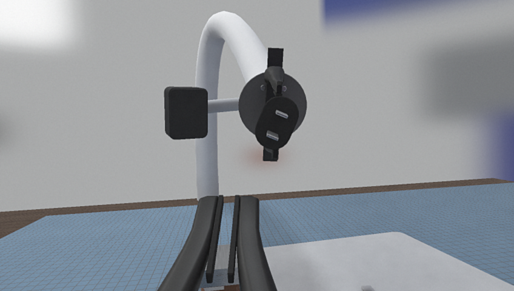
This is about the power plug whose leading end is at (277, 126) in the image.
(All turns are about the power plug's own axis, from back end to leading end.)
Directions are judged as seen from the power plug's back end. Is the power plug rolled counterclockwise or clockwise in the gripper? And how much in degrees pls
Counterclockwise, 20°

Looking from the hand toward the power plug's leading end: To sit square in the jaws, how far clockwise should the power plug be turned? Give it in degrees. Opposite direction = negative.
+20

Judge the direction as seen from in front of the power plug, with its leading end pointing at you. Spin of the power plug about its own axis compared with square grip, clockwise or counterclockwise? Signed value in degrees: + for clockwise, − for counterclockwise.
+20
